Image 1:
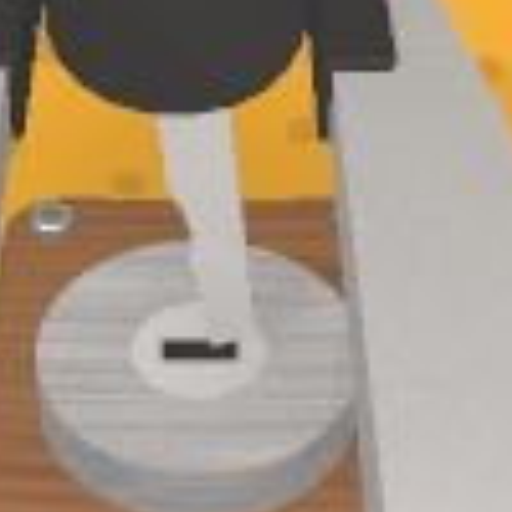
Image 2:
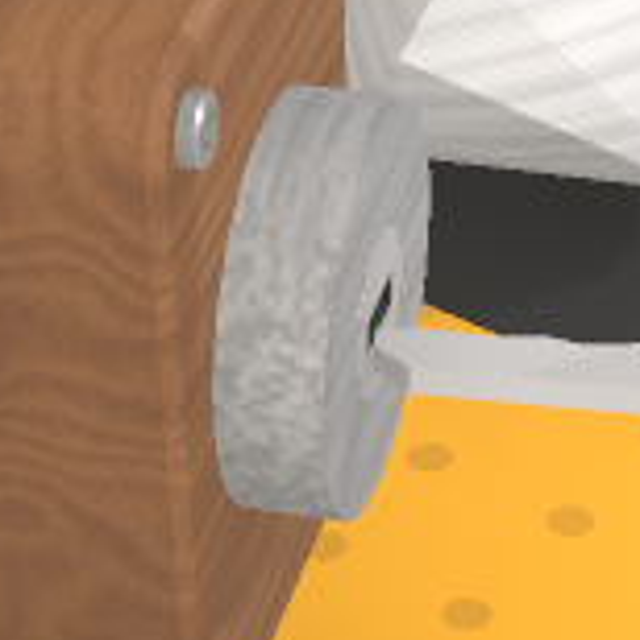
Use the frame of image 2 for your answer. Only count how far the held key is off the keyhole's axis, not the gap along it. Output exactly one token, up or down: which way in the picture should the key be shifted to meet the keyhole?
up
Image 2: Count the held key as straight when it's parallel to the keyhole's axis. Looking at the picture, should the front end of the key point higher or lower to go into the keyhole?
higher
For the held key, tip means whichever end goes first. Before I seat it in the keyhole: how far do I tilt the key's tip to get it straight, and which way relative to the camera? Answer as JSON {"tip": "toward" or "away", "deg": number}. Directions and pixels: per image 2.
{"tip": "away", "deg": 5}
